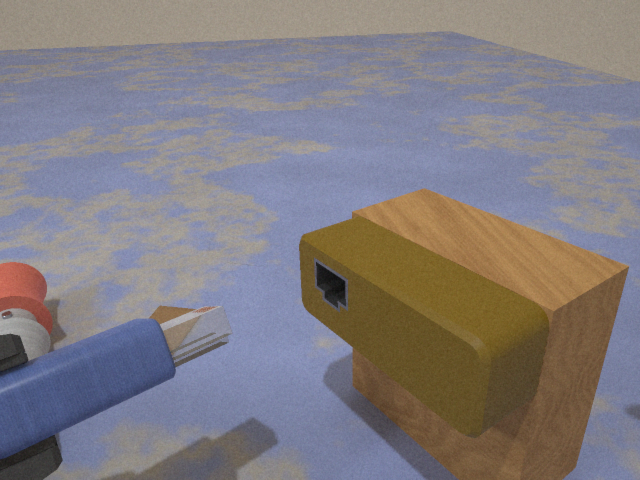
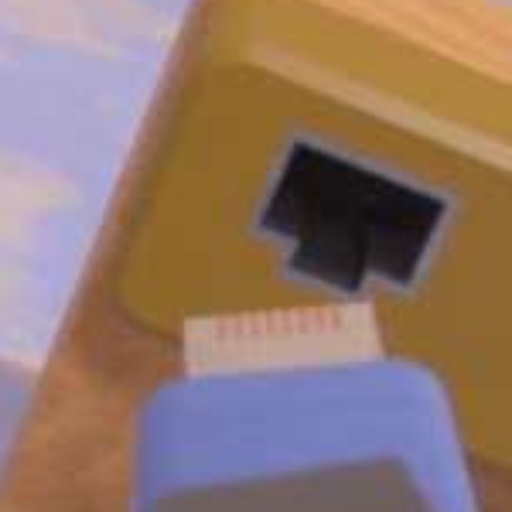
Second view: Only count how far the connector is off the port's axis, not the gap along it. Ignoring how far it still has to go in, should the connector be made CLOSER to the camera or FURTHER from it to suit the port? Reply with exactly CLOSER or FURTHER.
FURTHER

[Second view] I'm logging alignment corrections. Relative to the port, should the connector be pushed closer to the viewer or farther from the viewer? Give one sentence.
It should be pushed farther from the viewer.

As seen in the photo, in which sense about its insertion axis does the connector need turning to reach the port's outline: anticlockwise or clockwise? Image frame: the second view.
clockwise

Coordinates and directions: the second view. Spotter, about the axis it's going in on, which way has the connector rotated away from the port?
Counterclockwise

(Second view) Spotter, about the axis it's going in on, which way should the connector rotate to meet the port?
Clockwise

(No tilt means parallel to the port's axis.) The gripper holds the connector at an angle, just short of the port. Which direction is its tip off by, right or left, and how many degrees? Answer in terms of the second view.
Left, 4 degrees

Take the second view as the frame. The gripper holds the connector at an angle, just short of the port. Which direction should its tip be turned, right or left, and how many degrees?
Right, 4 degrees

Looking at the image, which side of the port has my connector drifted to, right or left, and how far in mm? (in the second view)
Left, 4.6 mm

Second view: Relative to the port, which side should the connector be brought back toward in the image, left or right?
Right
